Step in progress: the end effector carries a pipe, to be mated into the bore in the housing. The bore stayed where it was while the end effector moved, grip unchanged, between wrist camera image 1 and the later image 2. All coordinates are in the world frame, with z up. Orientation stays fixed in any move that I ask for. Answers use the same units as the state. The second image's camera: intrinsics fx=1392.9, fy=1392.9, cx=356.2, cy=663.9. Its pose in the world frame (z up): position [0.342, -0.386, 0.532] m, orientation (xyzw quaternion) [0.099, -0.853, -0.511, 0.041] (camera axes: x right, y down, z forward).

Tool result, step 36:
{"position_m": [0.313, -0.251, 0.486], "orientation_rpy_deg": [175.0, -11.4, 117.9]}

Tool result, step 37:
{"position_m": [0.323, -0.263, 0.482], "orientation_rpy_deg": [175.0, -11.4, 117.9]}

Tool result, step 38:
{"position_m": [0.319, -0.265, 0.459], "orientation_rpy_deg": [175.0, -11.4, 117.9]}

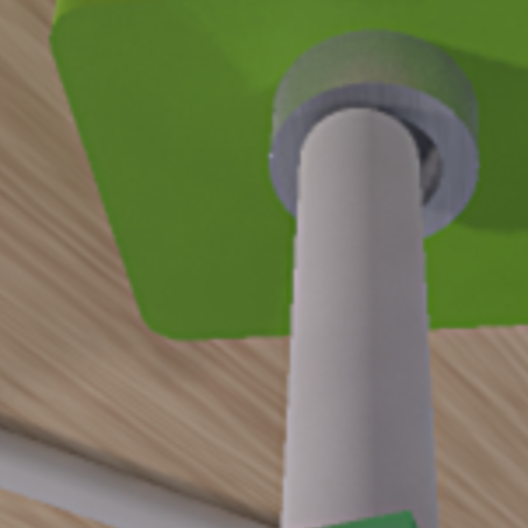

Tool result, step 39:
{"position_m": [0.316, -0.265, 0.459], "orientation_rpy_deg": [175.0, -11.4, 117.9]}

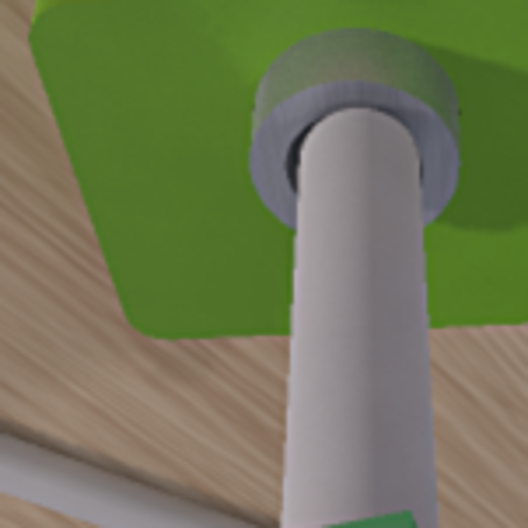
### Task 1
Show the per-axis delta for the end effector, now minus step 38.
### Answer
[-0.003, 0.000, 0.000]
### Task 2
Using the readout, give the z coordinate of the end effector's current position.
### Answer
0.459 m
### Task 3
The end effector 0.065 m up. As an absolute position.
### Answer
[0.316, -0.265, 0.524]
